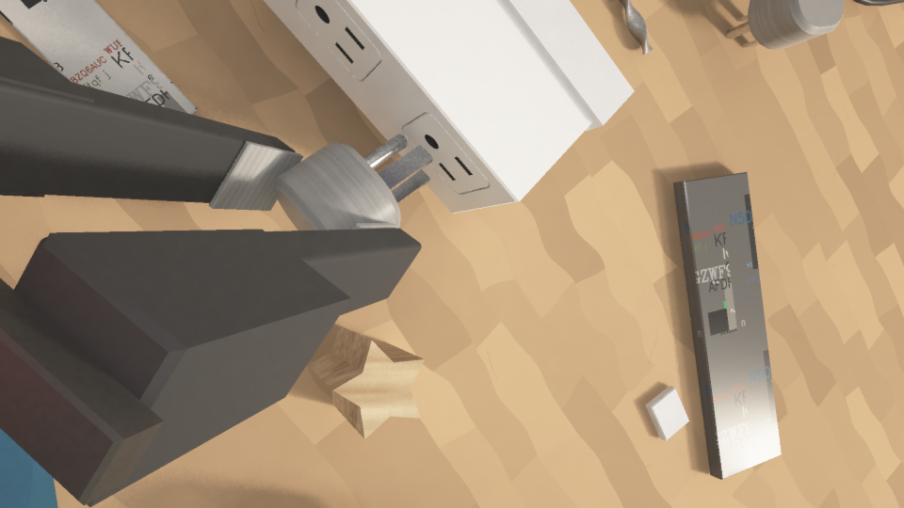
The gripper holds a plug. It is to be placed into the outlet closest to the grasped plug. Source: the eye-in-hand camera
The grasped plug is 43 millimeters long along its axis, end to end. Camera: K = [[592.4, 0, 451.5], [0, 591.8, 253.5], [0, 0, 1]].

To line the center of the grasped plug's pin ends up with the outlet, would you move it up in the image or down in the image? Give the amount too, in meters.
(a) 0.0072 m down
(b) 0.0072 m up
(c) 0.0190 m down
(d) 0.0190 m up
a
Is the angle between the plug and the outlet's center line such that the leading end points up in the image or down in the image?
Down
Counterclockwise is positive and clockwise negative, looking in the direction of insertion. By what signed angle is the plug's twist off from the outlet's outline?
+27°
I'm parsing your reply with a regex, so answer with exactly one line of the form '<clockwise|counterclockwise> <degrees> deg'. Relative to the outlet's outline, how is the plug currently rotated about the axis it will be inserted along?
counterclockwise 27 deg
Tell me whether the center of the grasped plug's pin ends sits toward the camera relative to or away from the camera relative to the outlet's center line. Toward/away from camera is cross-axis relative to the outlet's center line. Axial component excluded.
Away
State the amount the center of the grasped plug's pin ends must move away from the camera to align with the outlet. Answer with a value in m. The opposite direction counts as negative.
-0.0089
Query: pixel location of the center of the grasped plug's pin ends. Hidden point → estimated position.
(415, 152)
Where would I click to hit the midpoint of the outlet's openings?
(444, 156)
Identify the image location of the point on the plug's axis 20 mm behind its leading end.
(365, 186)
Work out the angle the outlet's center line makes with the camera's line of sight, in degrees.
67
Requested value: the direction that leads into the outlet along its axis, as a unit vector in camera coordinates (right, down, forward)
[0.65, -0.70, 0.28]
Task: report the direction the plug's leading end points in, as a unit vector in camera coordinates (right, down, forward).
[0.74, -0.59, 0.31]
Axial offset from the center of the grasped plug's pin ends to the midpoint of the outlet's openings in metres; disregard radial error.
0.0024 m
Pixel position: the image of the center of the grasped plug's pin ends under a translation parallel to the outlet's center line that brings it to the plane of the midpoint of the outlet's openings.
(420, 147)
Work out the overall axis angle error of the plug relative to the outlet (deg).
8
